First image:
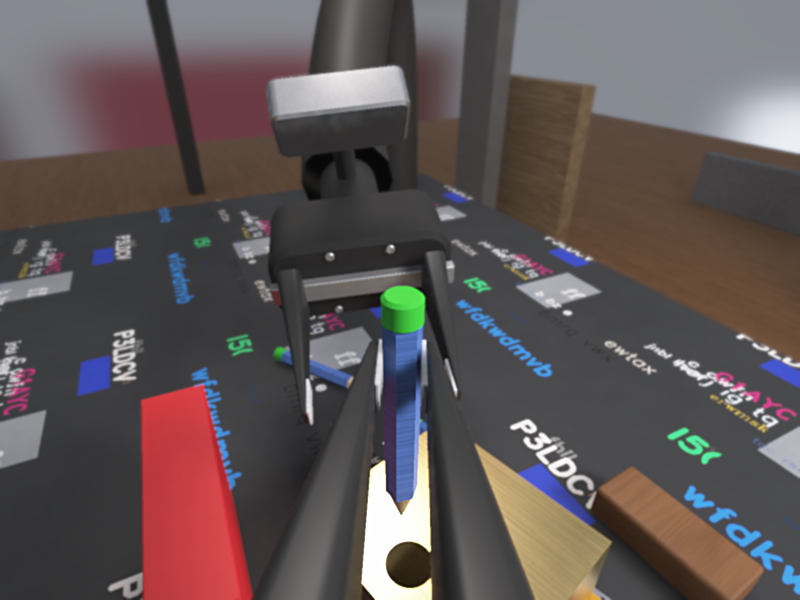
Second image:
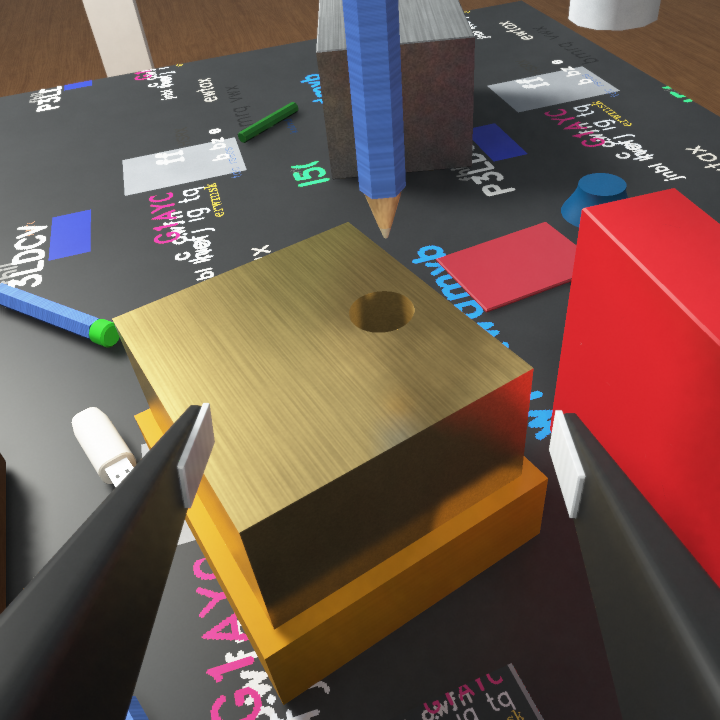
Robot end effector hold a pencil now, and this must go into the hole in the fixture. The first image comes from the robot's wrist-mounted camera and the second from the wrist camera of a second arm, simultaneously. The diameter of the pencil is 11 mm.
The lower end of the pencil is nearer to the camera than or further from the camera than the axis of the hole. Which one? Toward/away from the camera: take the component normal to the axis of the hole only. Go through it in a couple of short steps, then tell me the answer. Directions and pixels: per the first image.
The first image: leading end at x=401, y=514, hole at x=409, y=563
The second image: leading end at x=385, y=237, hole at x=381, y=311
Let g be the gap along the axis, d the offset away from the first image's camera, and s the offset to the right in the first image
s ≈ -3.2 mm
In the first image it looks 14.6 mm out along the axis: 0.51 g + 0.86 d + 0.01 s = 14.6
In the second image it looks 18.2 mm out along the axis: 0.78 g - 0.61 d + 0.15 s = 18.2
Solving: g = 25.5 mm, d = 1.9 mm
=> further
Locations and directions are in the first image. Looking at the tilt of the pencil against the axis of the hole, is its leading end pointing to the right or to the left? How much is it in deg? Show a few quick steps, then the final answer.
Leading end at x=401, y=514
50 mm back along its center line: x=402, y=405
If it were straight, that would be at x=402, y=404
The difference has a component of 0.8 px to the left
At about 3.46 px/mm, that's 0.8 / 3.46 = 0.2 mm
Its upper end leans asin(0.2 / 50) = 0° that way
=> 0°
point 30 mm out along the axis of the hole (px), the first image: x=410, y=511
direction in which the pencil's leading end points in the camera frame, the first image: [0.01, 0.86, 0.51]
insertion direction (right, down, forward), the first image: [0.00, 0.86, 0.51]
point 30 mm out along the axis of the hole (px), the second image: x=373, y=216
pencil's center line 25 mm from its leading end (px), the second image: x=379, y=142
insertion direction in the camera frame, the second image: [0.08, 0.74, 0.67]
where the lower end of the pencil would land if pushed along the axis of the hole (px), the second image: x=391, y=316
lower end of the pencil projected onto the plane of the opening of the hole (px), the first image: x=400, y=558
